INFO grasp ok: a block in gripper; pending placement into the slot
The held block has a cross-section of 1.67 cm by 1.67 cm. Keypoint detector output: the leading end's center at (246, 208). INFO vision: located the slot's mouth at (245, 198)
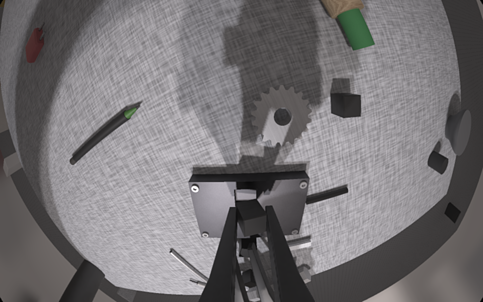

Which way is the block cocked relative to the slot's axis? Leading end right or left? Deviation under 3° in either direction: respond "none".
Left

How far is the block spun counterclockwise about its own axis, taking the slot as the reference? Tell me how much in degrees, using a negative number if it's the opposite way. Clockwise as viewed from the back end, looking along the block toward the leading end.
0.1

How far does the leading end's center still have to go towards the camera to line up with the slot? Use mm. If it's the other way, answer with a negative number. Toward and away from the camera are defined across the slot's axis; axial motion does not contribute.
0.2

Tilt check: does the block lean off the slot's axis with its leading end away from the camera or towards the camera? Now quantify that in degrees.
Away, 3.6°

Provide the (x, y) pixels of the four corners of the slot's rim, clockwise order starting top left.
(234, 190), (256, 189), (256, 206), (236, 206)

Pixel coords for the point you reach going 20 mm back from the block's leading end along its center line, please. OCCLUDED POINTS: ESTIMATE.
(254, 224)

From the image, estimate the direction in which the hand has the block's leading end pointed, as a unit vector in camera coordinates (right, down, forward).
[-0.28, -0.28, 0.92]

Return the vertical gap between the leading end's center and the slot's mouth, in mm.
13.2 mm

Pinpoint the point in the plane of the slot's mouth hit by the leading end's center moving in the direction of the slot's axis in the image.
(245, 198)

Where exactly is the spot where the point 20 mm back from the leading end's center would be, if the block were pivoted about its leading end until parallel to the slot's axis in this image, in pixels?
(246, 226)

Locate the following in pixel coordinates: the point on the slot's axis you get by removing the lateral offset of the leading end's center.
(246, 208)

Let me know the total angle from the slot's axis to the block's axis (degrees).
17.0°
